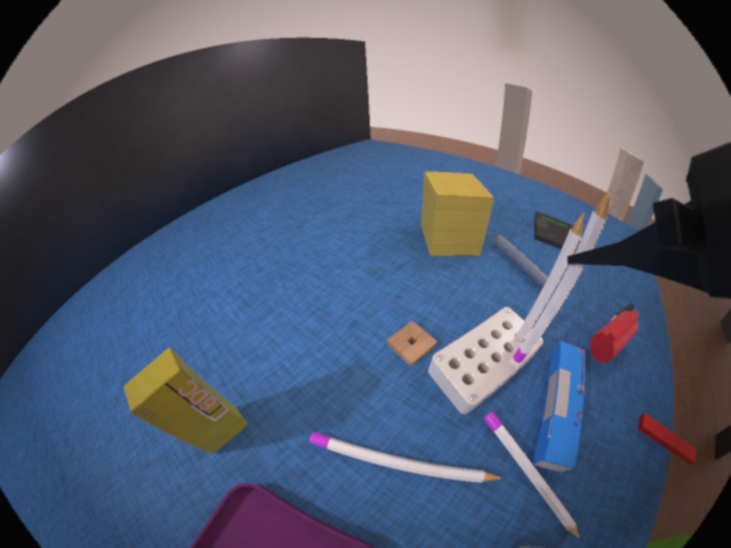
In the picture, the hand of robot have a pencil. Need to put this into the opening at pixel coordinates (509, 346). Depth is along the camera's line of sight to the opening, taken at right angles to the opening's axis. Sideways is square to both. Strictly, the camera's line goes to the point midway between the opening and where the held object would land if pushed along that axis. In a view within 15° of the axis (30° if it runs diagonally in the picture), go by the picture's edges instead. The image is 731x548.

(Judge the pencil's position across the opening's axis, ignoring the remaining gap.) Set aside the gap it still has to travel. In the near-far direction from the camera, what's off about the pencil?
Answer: It's too near the camera.
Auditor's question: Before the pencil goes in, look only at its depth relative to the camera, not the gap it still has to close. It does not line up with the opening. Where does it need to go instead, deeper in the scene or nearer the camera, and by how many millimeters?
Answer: Deeper in the scene, 10.0 mm
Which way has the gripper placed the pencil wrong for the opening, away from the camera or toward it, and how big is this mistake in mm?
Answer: Toward the camera, 10.0 mm.
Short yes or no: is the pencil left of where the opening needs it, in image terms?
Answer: No
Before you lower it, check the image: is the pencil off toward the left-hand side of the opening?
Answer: No
